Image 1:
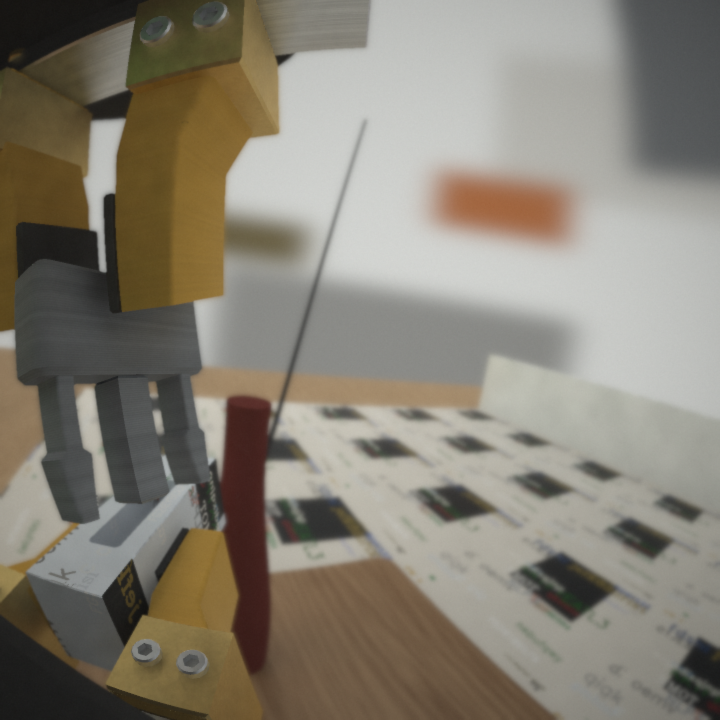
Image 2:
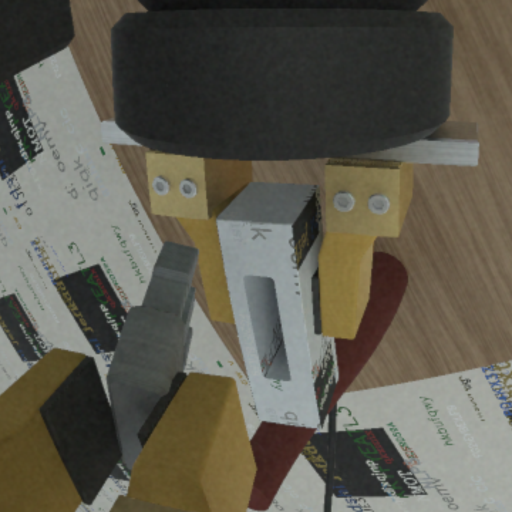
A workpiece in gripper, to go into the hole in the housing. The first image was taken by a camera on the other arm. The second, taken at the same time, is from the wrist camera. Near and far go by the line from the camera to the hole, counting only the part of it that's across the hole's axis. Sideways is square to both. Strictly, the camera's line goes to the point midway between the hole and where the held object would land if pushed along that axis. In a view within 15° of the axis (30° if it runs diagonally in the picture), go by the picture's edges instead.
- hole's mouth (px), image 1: (138, 508)
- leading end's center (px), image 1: (142, 499)
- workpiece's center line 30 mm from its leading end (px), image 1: (114, 327)
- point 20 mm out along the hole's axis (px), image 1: (123, 427)
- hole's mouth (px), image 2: (267, 331)
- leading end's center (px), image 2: (178, 292)
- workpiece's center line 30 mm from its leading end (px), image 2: (149, 401)
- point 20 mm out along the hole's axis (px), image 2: (240, 382)
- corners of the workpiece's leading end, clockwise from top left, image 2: (164, 240), (199, 248), (192, 335), (162, 328)
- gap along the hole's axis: 14 mm
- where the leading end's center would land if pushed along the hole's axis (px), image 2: (203, 262)
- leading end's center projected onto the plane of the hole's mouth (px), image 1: (158, 562)
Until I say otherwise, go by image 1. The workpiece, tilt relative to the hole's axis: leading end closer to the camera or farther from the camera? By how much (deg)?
closer, 17 degrees
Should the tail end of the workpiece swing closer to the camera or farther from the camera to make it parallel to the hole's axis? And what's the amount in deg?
closer, 17 degrees
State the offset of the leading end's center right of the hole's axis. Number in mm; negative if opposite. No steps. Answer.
1
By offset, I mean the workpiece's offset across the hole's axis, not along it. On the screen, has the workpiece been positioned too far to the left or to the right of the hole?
It has been positioned too far to the right.
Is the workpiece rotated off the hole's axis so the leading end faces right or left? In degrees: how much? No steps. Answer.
right, 2 degrees
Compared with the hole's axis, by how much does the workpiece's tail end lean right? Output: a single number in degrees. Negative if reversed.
-2
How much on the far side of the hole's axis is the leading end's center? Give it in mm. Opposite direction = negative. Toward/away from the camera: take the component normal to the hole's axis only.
-24
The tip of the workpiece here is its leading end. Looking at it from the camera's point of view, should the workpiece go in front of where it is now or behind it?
behind
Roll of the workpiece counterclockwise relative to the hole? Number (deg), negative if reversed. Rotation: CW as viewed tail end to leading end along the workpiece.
-19
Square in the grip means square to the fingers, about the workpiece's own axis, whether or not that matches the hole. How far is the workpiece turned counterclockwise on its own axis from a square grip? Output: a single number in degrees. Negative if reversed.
-19
